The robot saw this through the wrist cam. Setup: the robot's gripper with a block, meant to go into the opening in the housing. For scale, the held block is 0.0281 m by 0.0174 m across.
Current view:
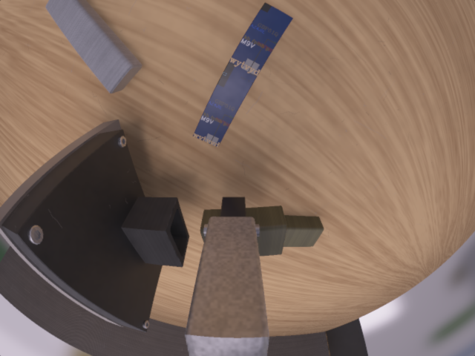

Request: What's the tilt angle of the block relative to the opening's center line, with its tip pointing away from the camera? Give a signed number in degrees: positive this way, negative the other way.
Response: 2
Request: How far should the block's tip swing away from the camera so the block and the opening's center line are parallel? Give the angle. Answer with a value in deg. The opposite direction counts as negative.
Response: -2
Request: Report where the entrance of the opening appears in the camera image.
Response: x=179, y=234
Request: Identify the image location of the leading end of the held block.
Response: x=206, y=234
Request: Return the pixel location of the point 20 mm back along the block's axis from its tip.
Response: x=240, y=233
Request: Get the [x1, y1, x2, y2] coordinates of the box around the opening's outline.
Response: [169, 206, 187, 258]
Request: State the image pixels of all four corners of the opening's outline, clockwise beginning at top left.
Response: x=177, y=206, x=187, y=236, x=182, y=258, x=169, y=230
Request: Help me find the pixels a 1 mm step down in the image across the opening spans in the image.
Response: 1.6
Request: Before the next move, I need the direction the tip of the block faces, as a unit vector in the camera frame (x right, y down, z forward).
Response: [-1.00, 0.06, 0.04]
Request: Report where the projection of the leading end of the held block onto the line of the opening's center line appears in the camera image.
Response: x=206, y=234
